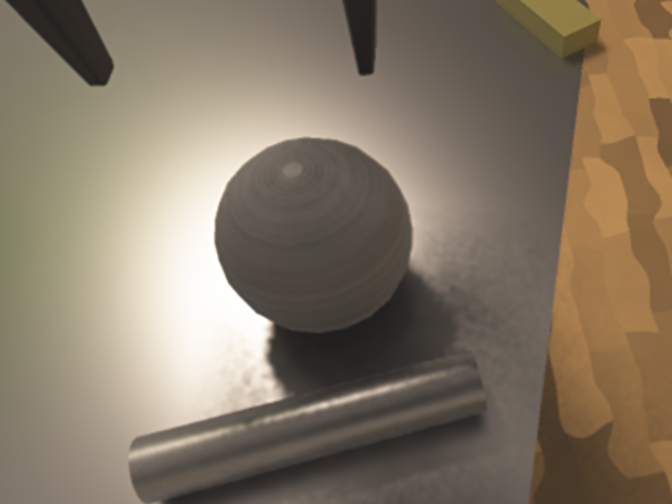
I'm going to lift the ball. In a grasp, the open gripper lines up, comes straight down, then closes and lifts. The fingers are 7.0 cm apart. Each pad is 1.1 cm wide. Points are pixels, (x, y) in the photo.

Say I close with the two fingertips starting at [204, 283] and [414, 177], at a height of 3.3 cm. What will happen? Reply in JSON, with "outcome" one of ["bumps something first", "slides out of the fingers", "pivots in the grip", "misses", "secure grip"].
{"outcome": "secure grip"}
